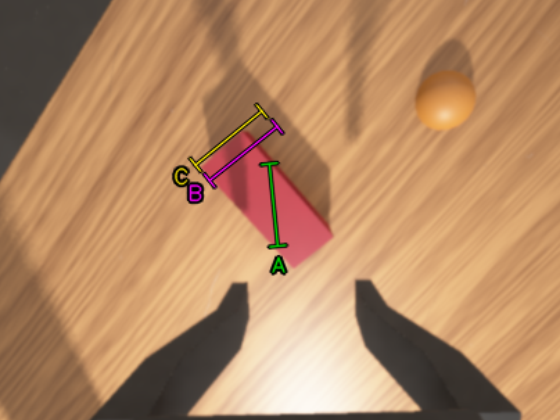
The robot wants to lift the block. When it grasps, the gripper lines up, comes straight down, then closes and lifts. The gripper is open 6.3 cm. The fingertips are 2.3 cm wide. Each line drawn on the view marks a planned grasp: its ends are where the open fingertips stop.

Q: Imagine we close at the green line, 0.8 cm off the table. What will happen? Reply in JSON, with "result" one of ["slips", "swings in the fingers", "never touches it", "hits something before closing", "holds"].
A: {"result": "hits something before closing"}
